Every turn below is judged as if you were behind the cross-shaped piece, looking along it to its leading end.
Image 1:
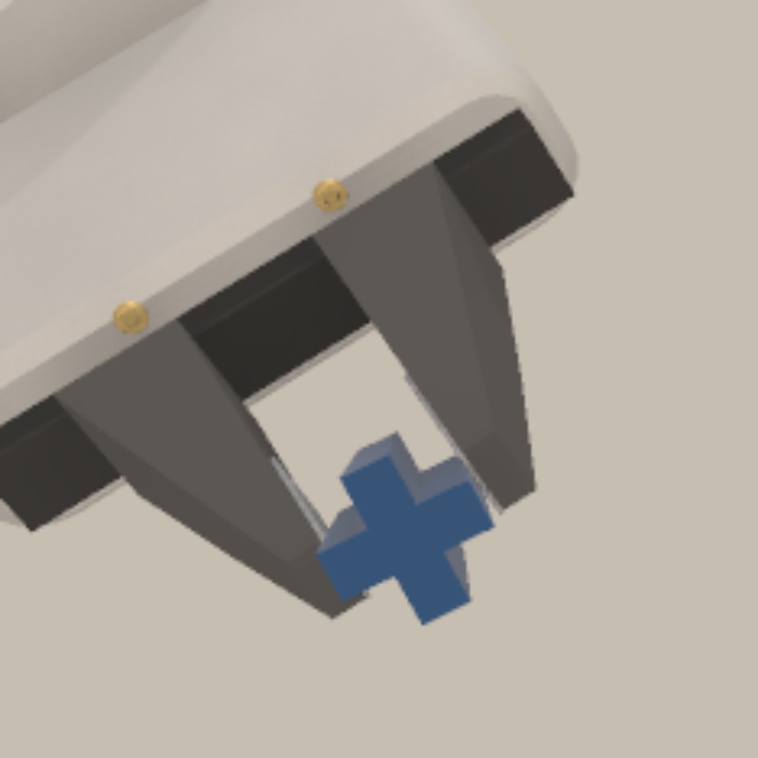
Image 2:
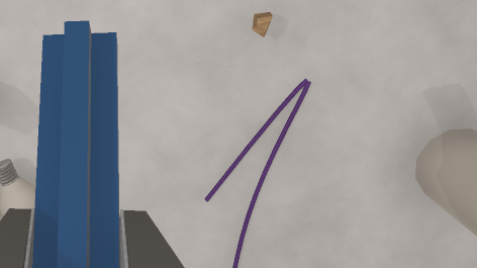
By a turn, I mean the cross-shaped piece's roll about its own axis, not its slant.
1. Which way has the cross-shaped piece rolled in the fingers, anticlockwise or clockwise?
Anticlockwise
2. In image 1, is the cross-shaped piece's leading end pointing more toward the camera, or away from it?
Toward
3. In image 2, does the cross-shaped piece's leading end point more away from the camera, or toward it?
Away
